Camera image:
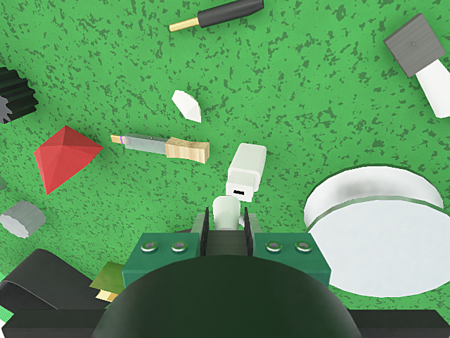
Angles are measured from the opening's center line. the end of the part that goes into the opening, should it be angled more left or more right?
right

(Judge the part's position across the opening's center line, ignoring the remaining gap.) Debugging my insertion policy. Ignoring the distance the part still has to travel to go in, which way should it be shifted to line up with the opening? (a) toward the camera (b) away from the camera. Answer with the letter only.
a

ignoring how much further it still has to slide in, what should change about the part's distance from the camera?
make it closer

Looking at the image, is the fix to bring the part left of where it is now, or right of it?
The fix is to bring it right.

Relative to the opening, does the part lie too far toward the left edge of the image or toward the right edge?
It lies too far toward the left edge.

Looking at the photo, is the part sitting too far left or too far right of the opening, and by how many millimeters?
Too far left, 5.5 mm

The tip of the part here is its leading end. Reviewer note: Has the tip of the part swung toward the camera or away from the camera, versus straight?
The tip has swung 19° away from the camera.

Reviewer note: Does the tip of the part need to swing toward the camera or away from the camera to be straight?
The tip needs to swing 19° toward the camera.

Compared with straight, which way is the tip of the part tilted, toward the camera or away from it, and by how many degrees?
Away from the camera, 19°
